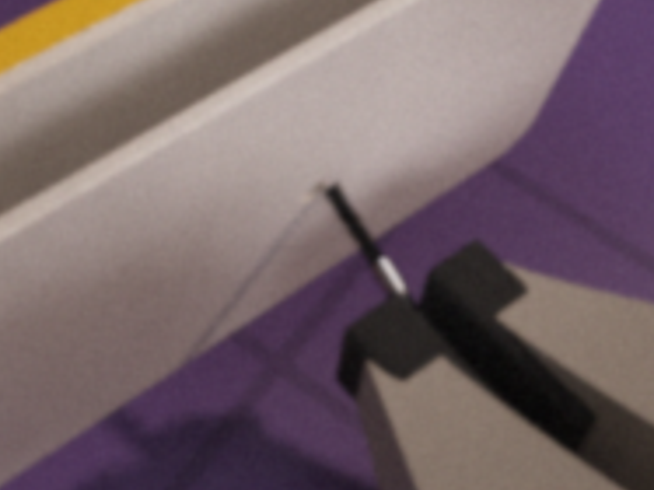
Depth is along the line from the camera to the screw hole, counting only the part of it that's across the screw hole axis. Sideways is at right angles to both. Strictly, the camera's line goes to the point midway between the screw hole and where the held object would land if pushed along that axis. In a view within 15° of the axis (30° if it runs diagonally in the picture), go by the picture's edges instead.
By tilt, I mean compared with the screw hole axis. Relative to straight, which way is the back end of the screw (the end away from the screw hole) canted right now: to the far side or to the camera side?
Far side

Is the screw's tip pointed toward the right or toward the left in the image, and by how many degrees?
Toward the right, 9°

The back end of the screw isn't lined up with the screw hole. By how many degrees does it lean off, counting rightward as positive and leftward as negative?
-9°

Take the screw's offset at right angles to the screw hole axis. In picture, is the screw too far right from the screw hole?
Yes
